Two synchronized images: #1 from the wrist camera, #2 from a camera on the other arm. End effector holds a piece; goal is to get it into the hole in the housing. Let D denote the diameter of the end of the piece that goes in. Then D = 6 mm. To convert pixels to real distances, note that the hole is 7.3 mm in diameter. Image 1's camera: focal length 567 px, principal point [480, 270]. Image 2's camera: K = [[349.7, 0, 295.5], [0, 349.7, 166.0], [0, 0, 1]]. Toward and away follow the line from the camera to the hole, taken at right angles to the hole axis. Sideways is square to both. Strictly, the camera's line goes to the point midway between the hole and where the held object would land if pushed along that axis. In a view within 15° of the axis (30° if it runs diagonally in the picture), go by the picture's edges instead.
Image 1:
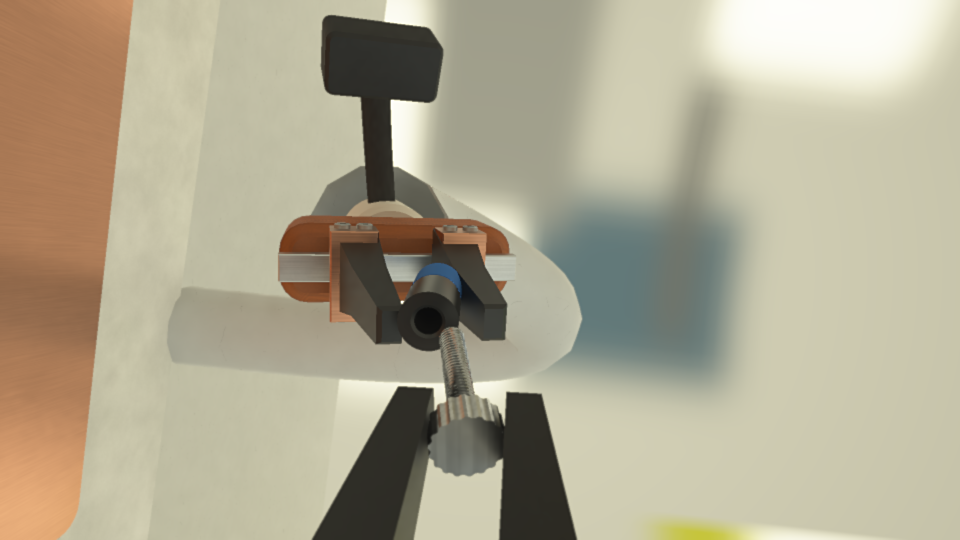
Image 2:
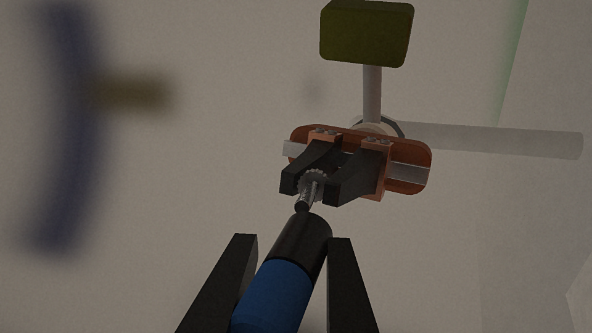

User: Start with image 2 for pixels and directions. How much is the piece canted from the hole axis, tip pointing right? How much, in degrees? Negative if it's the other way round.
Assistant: 1

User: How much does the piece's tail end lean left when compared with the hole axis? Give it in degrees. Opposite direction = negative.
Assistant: 1

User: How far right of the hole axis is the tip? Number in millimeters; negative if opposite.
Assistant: -6.1

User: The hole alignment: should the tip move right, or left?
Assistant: right

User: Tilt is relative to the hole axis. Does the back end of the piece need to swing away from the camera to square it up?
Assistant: No

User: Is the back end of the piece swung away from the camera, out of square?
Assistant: Yes
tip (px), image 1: [451, 337]
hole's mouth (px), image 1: [428, 321]
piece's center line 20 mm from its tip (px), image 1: [459, 392]
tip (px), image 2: [301, 207]
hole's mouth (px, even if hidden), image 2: [309, 232]
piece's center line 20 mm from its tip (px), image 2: [309, 192]
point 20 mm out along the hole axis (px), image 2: [324, 200]
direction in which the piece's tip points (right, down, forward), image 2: [-0.18, 0.20, -0.96]
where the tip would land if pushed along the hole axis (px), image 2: [290, 227]
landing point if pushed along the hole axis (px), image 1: [453, 322]
